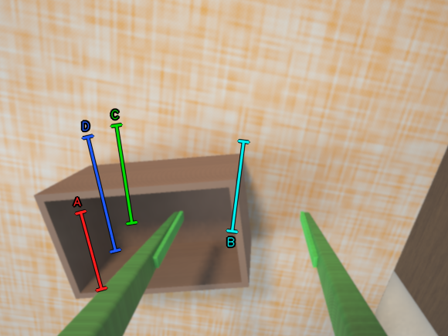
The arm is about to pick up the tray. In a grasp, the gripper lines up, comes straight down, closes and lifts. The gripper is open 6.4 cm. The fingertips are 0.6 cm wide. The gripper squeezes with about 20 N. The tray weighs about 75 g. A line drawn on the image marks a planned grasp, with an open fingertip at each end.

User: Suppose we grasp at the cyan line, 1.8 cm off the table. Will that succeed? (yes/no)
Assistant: yes
